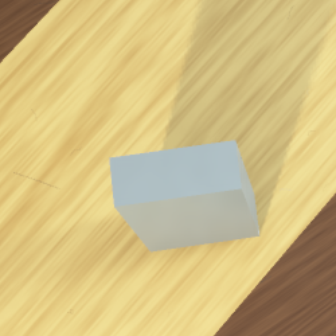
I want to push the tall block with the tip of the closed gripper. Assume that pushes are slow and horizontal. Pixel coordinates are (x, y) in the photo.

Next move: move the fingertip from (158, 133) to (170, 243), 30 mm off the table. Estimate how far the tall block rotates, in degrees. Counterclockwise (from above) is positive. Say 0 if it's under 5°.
47

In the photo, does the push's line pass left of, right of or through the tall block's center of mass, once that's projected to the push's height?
Left of it

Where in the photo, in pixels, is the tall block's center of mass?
(190, 199)
